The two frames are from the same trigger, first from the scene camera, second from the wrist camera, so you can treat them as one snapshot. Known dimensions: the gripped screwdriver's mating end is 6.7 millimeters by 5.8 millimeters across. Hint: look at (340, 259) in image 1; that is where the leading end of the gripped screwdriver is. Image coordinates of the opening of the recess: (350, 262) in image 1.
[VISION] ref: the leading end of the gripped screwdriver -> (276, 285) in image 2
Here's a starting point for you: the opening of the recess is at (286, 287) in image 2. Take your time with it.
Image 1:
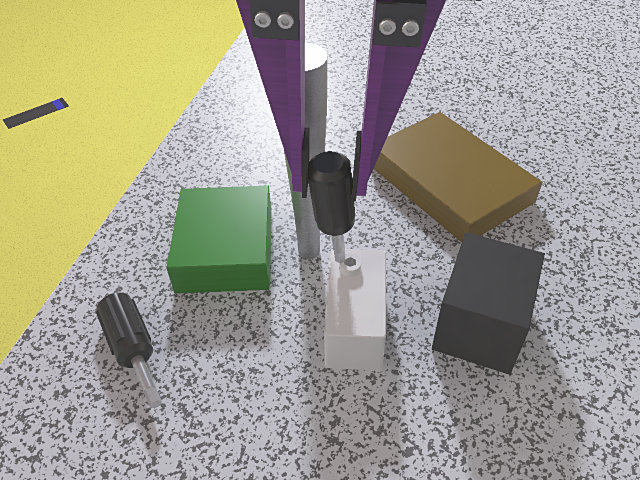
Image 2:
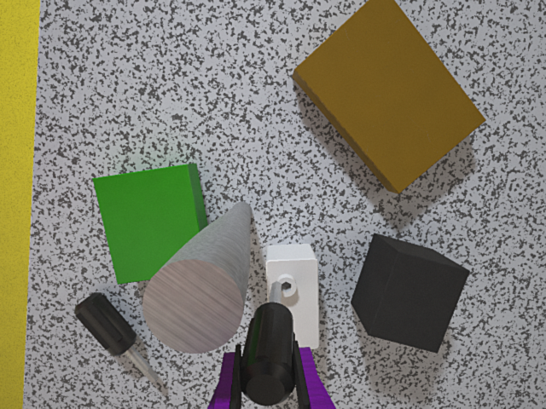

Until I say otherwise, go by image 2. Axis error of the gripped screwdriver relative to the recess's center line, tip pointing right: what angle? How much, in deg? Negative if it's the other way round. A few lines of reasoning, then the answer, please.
Tip at (276, 285)
50 mm back along its center line: (270, 339)
If it were straight, that would be at (278, 330)
The difference has a component of 8.7 px left
At about 2.18 px/mm, that's 8.7 / 2.18 = 4.0 mm
Its back end leans asin(4.0 / 50) = 5° that way, so its tip points right
Answer: +5
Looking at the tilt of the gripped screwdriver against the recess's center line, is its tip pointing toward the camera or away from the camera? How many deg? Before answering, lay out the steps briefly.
Tip at (276, 285)
50 mm back along its center line: (270, 339)
If it were straight, that would be at (278, 330)
The difference has a component of 9.2 px away from the camera
At about 2.01 px/mm, that's 9.2 / 2.01 = 4.6 mm
Its back end leans asin(4.6 / 50) = 5° that way, so its tip points toward the camera
Answer: toward, 5°
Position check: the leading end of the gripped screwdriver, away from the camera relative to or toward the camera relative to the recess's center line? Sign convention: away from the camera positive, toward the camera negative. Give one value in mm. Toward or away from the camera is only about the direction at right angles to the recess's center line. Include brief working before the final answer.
Image 2: tip at (276, 285), recess at (286, 287)
Image 1: tip at (340, 259), recess at (350, 262)
Let g be the gap along the axis, d the offset away from image 2's camera, and s the offset to the right in image 2
s ≈ -5.7 mm
In image 2 it looks -1.5 mm out along the axis: 0.4 g + 0.92 d + 0.03 s = -1.5
In image 1 it looks 1.5 mm out along the axis: 0.65 g - 0.76 d + 0.02 s = 1.5
Solving: g = 0.5 mm, d = -1.7 mm
Answer: -1.7
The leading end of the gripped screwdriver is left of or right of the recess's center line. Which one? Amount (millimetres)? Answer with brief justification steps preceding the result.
Tip at (276, 285), recess at (286, 287)
Gap along the axis ≈ 0.5 mm
Pushed straight in, it lands at (276, 285)
Its miss has a component of 9.2 px left
Scale that way ≈ 1.63 px/mm
Offset = 9.2 / 1.63 = 5.6 mm
Answer: left, 5.6 mm
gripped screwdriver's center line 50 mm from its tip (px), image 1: (333, 201)
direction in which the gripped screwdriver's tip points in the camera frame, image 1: [0.10, 0.61, 0.79]
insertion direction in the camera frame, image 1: [0.02, 0.68, 0.74]
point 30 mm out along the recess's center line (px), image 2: (289, 310)
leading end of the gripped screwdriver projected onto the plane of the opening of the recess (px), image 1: (340, 259)
